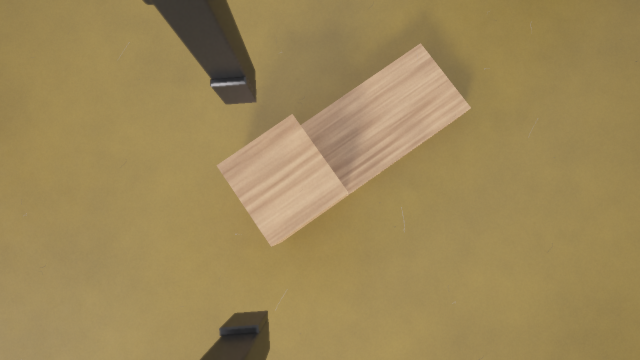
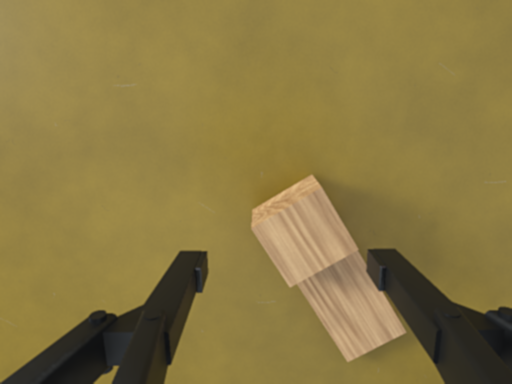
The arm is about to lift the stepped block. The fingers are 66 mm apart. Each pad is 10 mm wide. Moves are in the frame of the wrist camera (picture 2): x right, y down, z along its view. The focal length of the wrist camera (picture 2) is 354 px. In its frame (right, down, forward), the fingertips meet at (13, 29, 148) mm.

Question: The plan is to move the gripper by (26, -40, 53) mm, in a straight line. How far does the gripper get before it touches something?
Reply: All the way
